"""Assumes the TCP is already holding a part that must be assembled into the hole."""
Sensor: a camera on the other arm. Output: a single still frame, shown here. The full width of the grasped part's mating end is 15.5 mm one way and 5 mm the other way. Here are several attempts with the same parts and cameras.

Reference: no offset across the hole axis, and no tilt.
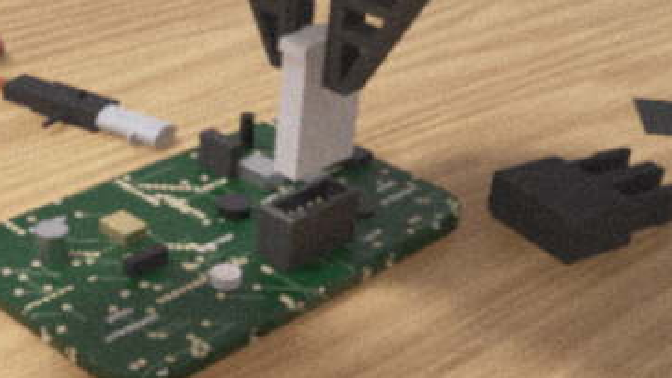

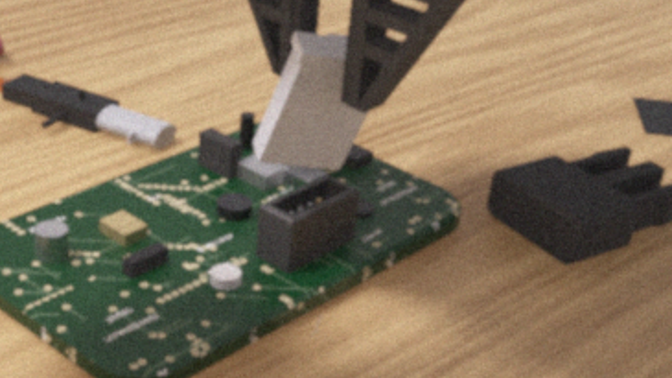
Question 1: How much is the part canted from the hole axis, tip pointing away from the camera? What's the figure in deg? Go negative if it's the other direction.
+13.9

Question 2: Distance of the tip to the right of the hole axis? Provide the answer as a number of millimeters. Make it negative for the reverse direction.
-3

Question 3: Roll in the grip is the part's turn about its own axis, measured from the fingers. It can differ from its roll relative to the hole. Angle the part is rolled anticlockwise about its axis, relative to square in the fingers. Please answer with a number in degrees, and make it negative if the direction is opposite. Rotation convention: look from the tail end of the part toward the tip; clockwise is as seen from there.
-31.2

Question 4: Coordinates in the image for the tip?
(295, 157)

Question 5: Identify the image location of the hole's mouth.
(310, 196)

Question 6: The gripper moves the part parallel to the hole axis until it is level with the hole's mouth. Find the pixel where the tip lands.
(292, 197)

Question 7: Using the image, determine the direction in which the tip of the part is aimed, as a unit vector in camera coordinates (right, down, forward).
[-0.30, 0.62, 0.73]

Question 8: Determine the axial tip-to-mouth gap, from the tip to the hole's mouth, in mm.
8 mm

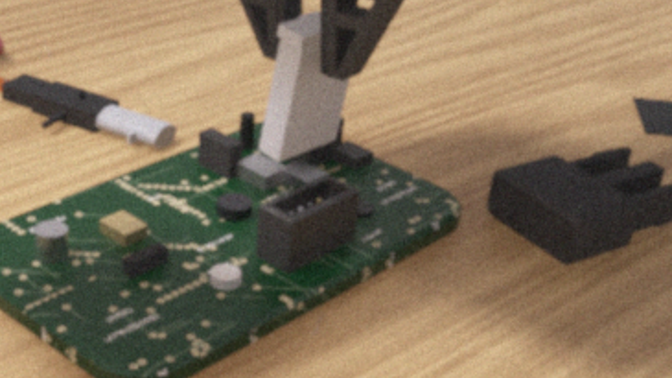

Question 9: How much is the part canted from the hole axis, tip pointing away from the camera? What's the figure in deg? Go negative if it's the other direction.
+3.5

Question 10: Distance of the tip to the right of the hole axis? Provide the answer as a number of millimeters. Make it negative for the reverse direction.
-3

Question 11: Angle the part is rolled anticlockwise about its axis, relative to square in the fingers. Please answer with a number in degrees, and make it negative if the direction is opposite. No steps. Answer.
+0.3

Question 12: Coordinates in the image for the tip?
(297, 145)

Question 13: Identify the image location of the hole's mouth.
(310, 196)

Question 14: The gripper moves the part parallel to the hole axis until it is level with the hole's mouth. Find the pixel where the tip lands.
(294, 179)

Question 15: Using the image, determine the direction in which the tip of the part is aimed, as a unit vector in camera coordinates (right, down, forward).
[-0.16, 0.77, 0.61]

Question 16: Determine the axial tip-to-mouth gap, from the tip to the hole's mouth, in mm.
7 mm

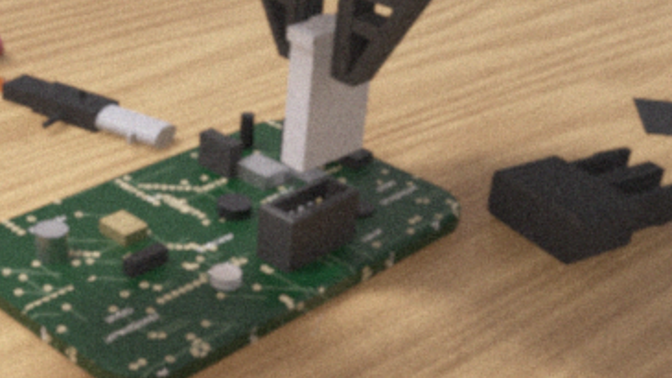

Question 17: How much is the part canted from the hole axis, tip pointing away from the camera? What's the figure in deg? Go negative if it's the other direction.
0.0

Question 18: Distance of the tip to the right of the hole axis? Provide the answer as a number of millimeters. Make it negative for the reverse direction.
+1

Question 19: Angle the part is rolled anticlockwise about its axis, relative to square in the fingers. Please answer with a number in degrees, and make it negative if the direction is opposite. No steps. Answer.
0.0

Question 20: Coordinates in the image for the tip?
(322, 156)

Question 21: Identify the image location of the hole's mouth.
(310, 196)

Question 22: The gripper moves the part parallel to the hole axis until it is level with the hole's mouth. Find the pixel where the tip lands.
(317, 201)

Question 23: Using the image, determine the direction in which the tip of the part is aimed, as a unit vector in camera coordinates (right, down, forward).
[-0.05, 0.82, 0.56]

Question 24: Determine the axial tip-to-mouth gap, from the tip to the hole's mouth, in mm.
9 mm

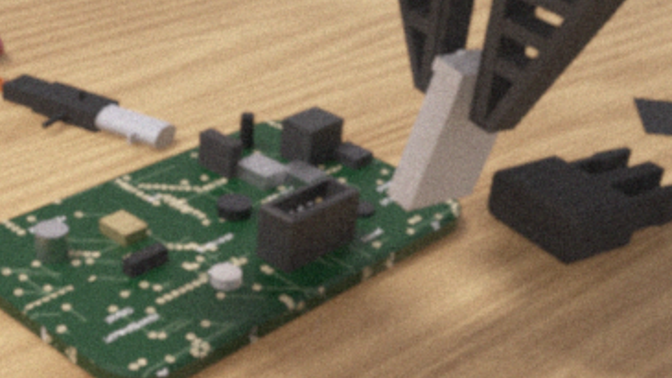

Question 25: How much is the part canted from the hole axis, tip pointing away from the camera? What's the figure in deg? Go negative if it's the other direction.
+1.8

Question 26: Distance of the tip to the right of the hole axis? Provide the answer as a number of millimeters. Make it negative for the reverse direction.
+20

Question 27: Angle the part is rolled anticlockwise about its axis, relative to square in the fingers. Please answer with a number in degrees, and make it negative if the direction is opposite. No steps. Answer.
+10.1

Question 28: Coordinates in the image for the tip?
(429, 195)

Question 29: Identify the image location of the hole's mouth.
(310, 196)

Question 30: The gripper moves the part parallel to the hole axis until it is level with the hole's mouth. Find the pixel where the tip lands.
(419, 256)

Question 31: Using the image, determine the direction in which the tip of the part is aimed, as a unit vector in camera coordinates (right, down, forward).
[-0.25, 0.76, 0.60]

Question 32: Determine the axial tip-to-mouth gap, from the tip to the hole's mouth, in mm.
12 mm

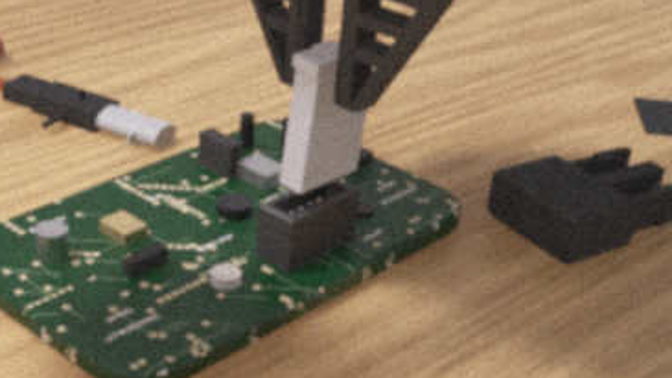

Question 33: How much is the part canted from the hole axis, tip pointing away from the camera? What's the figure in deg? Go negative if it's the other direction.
+0.5

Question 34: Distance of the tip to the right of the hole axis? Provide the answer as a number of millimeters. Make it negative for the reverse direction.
+1

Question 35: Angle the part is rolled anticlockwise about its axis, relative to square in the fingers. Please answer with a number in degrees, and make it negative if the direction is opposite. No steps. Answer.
+0.1

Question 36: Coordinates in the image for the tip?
(318, 177)

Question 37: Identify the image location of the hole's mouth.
(310, 196)

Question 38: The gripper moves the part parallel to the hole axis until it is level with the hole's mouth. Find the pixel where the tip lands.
(316, 194)

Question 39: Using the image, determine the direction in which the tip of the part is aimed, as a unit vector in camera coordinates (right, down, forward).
[-0.10, 0.81, 0.57]

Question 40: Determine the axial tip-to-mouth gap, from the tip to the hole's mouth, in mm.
3 mm

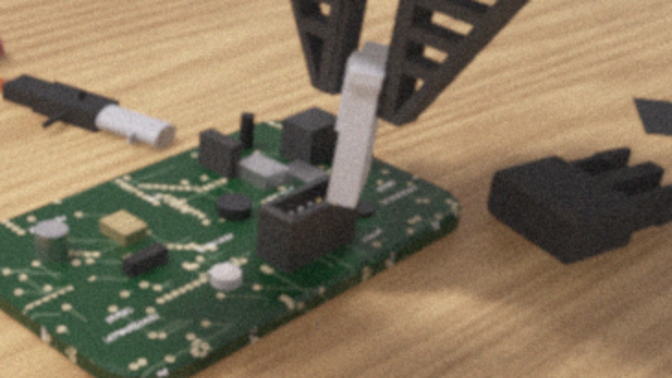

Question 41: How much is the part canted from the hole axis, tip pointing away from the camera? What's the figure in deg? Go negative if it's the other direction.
-2.5

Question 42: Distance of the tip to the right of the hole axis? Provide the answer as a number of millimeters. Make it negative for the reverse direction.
+7

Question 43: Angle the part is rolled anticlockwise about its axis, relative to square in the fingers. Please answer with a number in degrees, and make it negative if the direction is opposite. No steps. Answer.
+29.9

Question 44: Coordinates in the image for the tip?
(347, 188)

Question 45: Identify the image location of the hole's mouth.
(310, 196)

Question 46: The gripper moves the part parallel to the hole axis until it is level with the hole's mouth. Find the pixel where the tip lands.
(346, 199)

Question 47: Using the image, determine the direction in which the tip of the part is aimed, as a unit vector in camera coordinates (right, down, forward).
[-0.13, 0.84, 0.53]

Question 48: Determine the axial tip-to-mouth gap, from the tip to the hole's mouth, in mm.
2 mm

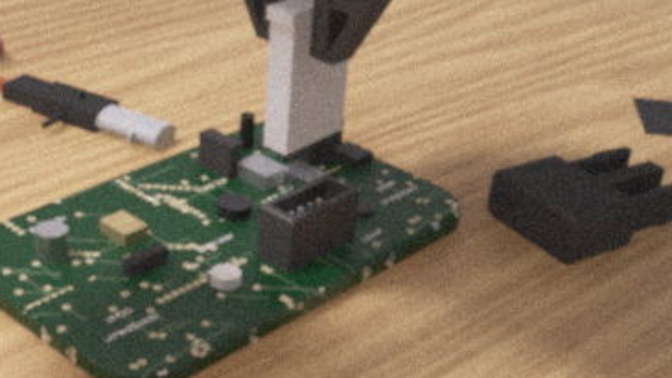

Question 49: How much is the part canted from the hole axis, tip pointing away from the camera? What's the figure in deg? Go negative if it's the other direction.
-1.0

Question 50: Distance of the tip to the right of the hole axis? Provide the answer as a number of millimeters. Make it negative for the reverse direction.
-2

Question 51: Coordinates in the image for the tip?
(303, 138)

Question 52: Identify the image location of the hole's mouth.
(310, 196)

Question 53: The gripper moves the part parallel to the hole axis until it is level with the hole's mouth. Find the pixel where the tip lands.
(297, 201)

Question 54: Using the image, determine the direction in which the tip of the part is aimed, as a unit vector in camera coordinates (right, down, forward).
[-0.04, 0.84, 0.55]

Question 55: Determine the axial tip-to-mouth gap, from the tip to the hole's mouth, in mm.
13 mm
